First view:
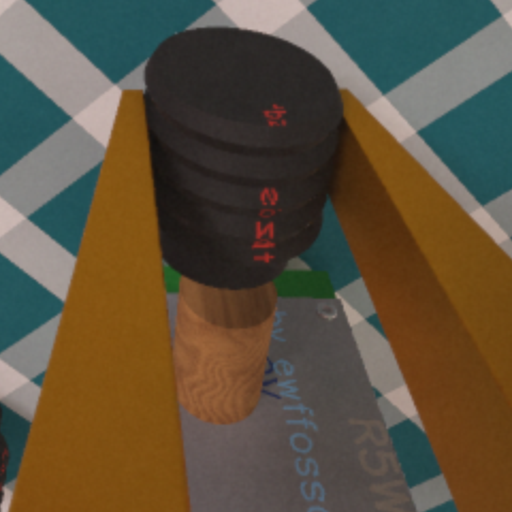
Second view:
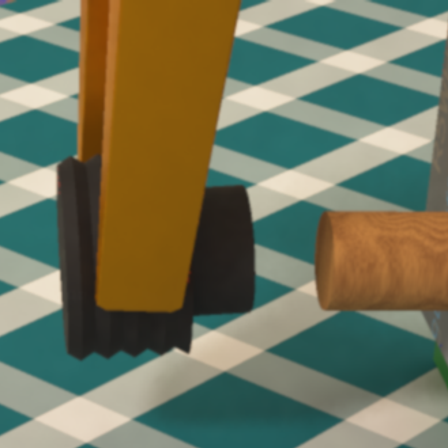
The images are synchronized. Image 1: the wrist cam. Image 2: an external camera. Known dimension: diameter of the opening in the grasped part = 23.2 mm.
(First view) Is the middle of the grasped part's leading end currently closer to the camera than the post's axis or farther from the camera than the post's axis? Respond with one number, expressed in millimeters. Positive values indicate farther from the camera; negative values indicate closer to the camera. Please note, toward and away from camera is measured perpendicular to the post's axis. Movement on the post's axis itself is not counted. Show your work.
The first view: leading end at [220, 242], post at [228, 288]
The second view: leading end at [247, 248], post at [324, 260]
Let g be the gap along the axis, d the offset away from the first view's camera, and s the offset to the right in the first view
s ≈ -2.8 mm
In the first view it looks 8.5 mm out along the axis: 0.7 g + 0.72 d + 0.01 s = 8.5
In the second view it looks 16.3 mm out along the axis: 0.98 g + 0.12 d + 0.16 s = 16.3
Solving: g = 17.8 mm, d = -5.4 mm
=> -5.4
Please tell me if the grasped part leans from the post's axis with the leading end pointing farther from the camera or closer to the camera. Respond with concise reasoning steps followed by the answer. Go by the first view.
Leading end at [220, 242]
30 mm back along its center line: [236, 113]
If it were straight, that would be at [236, 119]
The difference has a component of 6.5 px farther from the camera
At about 2.89 px/mm, that's 6.5 / 2.89 = 2.2 mm
Its rear end leans asin(2.2 / 30) = 4° that way, so its leading end points closer to the camera
=> closer
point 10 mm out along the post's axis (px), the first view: [232, 254]
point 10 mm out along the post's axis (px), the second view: [278, 260]
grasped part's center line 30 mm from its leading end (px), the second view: [105, 257]
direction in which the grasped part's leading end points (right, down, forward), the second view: [1.00, -0.06, 0.01]
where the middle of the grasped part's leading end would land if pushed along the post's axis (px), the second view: [329, 249]
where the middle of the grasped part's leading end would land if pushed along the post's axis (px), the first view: [212, 304]
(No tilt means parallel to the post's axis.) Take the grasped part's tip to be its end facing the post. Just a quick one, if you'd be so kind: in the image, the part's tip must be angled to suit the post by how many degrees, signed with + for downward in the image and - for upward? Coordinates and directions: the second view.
+4°
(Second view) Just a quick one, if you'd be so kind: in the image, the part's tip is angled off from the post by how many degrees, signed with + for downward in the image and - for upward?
-4°
